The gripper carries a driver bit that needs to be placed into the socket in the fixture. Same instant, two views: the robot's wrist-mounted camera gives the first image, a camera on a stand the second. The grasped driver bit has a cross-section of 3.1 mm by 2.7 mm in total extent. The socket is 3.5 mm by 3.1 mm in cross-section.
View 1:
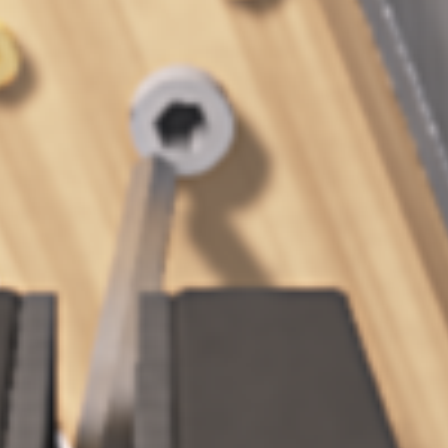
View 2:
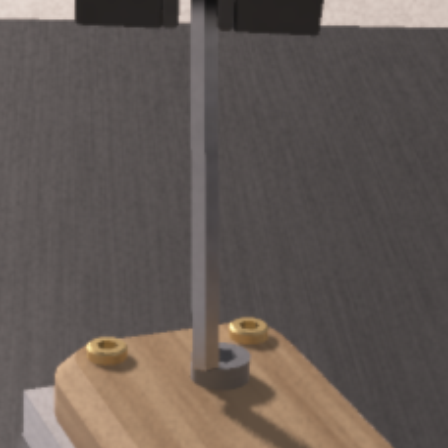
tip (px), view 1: (155, 176)
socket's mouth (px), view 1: (181, 126)
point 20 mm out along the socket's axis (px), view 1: (182, 254)
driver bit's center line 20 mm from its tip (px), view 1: (133, 292)
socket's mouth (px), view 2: (220, 355)
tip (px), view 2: (205, 366)
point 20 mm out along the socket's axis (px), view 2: (229, 170)
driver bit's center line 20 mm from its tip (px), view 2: (204, 175)
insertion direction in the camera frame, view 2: [-0.05, 0.97, 0.24]
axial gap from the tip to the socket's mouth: 0.2 mm
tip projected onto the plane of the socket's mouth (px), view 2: (205, 368)
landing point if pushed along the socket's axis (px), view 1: (155, 174)
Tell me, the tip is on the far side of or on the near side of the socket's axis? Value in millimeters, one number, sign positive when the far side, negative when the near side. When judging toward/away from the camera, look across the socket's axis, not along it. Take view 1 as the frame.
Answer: 3.0
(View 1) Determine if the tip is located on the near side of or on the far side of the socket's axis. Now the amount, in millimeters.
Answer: 3.0 mm to the far side
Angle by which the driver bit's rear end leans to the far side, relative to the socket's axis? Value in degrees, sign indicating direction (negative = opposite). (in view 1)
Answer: -3
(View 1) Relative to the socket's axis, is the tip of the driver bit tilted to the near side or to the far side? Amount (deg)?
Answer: 3° to the far side
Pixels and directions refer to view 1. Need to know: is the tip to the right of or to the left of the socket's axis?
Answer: left
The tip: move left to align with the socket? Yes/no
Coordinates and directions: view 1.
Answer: no
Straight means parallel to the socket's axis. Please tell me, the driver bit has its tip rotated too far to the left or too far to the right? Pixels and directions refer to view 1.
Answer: Too far to the right.
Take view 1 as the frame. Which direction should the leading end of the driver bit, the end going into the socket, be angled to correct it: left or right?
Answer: left
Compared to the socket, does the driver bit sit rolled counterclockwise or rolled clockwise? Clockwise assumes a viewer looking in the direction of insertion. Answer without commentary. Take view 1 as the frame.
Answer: clockwise
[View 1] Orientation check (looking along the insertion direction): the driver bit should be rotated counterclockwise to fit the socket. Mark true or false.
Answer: True
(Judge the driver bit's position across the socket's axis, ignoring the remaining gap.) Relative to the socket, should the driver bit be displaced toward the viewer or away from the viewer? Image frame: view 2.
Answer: Away from the viewer
